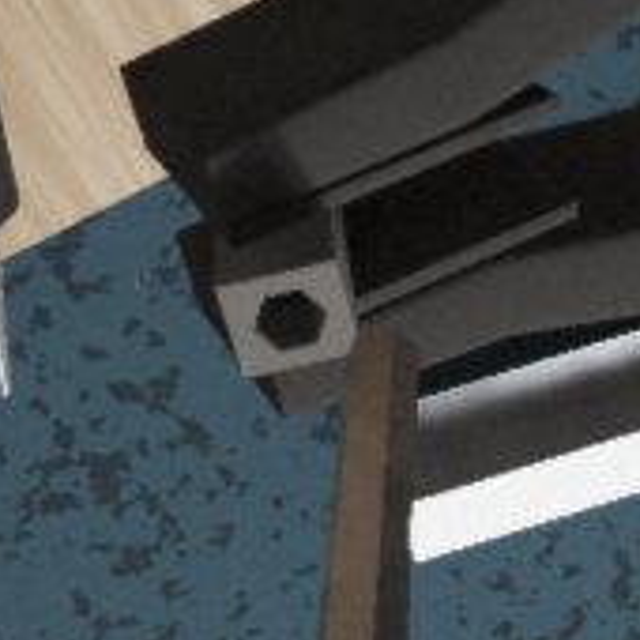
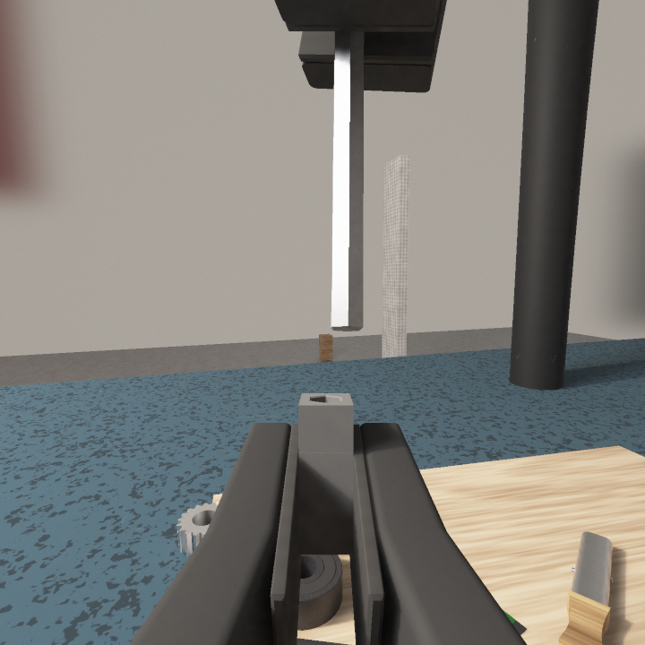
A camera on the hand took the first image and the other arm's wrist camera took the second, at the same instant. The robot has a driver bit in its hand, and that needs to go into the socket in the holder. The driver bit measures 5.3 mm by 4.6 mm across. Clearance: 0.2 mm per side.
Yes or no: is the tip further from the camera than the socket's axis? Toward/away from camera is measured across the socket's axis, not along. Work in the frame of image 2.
no

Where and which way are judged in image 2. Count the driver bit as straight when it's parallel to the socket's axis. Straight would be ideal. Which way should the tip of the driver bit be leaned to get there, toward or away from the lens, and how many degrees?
Away from the lens, 7°

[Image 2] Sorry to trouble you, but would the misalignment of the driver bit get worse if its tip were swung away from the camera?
No

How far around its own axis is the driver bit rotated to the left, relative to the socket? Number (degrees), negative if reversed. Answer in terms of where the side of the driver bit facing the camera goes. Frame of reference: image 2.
-1

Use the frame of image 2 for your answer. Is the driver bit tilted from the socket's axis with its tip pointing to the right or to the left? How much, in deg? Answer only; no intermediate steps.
1° left

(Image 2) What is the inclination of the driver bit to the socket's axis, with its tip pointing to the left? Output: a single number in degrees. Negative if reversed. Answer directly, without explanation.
1

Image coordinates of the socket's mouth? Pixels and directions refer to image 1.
[289, 320]

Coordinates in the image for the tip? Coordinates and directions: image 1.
[382, 353]

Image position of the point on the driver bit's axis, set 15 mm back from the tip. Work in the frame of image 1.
[372, 489]

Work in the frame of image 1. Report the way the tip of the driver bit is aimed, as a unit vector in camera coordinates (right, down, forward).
[0.04, -0.53, 0.85]

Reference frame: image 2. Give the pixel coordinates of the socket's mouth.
[325, 398]

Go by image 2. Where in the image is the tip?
[346, 330]

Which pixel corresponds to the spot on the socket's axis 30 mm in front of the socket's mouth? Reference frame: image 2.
[325, 220]

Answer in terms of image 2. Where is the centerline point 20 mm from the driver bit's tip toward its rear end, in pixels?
[347, 202]

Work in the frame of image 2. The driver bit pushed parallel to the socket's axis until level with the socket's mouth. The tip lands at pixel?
[346, 408]

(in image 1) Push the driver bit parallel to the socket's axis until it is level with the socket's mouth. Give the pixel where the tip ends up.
[369, 266]
